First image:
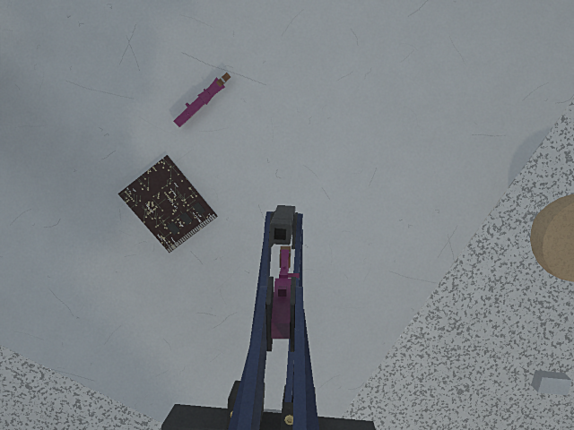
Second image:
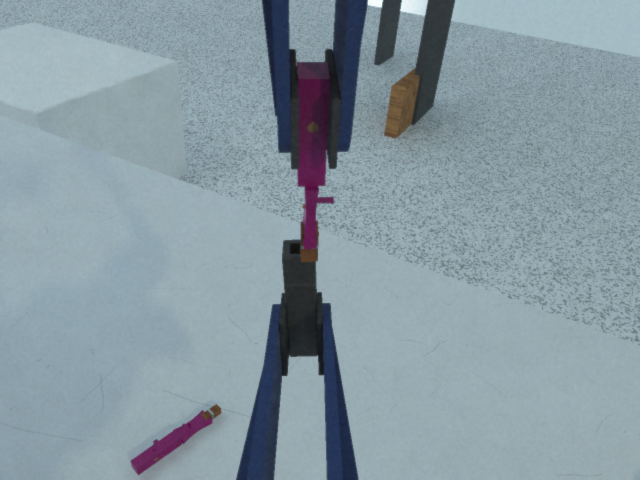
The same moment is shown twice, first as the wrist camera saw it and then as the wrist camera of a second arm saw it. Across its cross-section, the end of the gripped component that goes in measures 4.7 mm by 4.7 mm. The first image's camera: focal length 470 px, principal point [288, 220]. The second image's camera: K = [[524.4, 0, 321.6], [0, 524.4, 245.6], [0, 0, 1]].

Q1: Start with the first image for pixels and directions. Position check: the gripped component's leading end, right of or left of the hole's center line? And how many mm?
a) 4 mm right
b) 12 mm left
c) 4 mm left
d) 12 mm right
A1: a
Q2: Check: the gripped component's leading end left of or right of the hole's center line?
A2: Right
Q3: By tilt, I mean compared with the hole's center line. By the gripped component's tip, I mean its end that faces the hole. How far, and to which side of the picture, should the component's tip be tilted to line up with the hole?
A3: 5° to the right
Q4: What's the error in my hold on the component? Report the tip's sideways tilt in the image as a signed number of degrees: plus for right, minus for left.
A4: -5°
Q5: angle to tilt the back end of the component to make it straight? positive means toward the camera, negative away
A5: +11°
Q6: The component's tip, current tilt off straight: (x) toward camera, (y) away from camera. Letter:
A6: x
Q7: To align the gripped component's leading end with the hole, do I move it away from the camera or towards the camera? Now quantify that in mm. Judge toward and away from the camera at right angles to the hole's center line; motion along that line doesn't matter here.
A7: 6 mm towards
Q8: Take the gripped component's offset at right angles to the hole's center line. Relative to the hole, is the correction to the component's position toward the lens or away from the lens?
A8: Toward the lens
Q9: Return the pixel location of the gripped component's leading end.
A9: [285, 250]
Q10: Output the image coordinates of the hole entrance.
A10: [279, 234]
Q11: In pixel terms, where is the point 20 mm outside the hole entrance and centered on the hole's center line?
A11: [276, 247]
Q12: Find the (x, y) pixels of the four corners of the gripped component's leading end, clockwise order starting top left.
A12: [280, 245], [290, 245], [290, 255], [280, 254]
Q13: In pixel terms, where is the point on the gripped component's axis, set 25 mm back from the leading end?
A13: [283, 280]
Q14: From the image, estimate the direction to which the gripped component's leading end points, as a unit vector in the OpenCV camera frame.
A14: [0.02, -0.42, 0.91]
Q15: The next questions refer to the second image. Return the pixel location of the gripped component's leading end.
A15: [308, 255]
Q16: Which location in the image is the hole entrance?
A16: [298, 248]
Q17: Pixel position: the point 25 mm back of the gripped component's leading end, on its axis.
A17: [310, 189]
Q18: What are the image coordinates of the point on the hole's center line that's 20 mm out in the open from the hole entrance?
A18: [295, 189]
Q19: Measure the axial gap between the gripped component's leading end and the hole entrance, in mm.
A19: 2
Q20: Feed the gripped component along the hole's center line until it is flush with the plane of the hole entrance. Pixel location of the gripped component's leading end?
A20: [309, 261]
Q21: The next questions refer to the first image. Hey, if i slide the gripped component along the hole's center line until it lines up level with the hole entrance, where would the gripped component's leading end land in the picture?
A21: [285, 249]
